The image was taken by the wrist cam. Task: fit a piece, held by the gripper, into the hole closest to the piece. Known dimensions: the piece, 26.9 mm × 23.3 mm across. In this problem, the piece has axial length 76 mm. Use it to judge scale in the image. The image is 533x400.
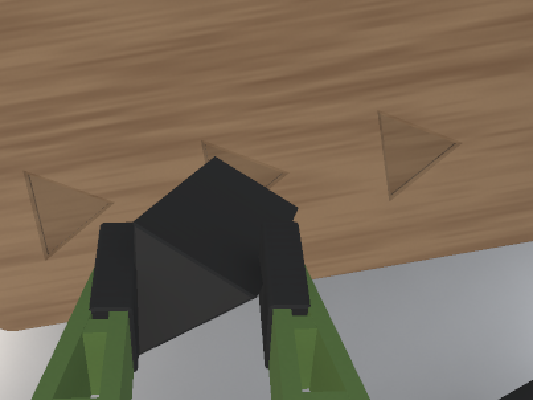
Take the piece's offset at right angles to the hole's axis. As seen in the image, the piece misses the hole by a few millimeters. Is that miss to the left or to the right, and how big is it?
To the right, 1.6 mm
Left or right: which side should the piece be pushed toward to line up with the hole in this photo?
left
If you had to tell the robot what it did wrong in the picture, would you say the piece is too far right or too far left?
I'd say it's too far right.
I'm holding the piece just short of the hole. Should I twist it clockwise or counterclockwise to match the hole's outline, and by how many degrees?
Counterclockwise, 10 degrees.
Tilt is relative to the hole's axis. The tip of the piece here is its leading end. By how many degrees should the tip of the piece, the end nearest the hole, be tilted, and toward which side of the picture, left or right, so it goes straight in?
11° to the left
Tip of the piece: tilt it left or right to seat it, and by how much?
Left by 11°
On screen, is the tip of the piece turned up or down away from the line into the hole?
up
